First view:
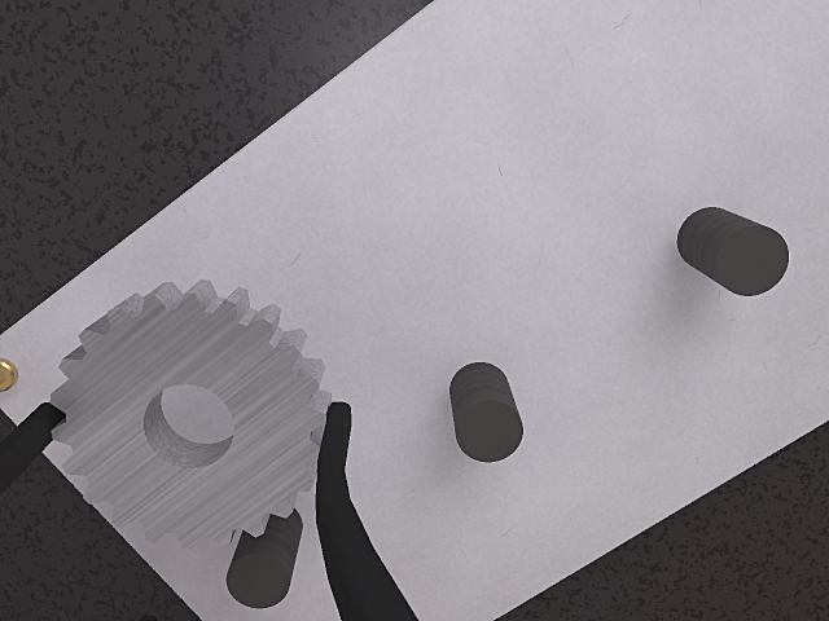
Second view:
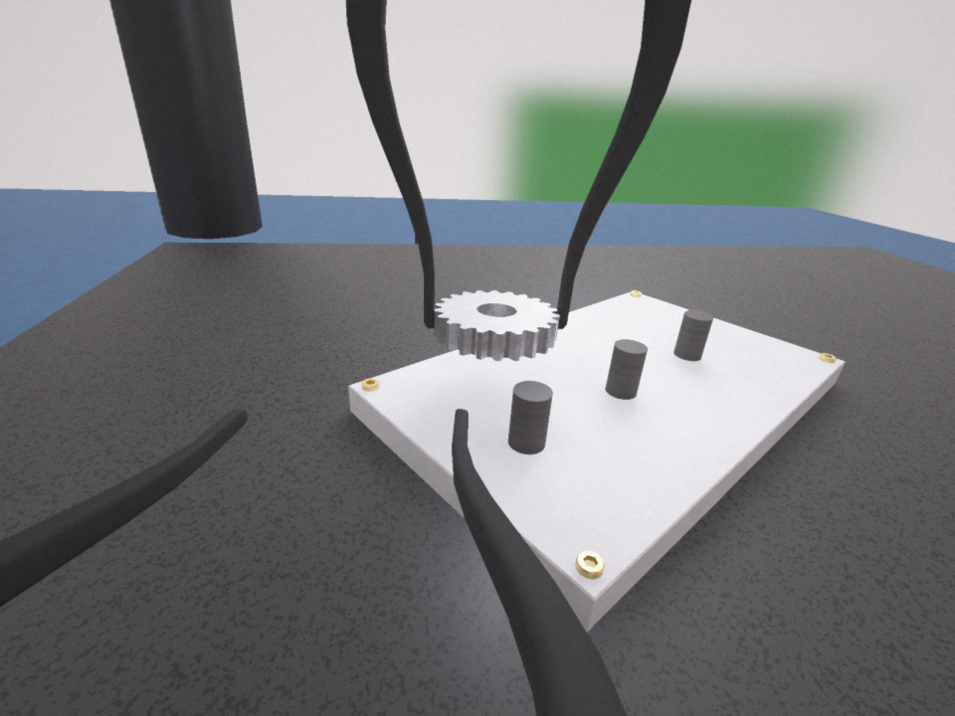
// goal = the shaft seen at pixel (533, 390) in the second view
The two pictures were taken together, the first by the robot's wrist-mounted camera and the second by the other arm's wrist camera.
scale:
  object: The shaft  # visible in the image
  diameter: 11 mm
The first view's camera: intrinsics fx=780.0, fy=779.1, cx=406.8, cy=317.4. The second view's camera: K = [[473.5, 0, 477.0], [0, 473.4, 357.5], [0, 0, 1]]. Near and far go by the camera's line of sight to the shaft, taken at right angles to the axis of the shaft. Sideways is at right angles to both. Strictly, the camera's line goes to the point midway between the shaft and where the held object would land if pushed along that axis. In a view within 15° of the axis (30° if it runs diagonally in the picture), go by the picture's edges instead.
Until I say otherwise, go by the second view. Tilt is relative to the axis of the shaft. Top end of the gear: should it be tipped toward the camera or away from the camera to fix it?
toward
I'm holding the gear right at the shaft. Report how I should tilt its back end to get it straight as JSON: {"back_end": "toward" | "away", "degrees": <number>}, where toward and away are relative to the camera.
{"back_end": "toward", "degrees": 2}
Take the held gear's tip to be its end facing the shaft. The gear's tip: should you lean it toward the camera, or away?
away
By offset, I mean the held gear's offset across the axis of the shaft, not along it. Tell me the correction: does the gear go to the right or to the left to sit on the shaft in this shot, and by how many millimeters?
To the right, 13 millimeters
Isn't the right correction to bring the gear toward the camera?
Yes
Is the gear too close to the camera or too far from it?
Too far
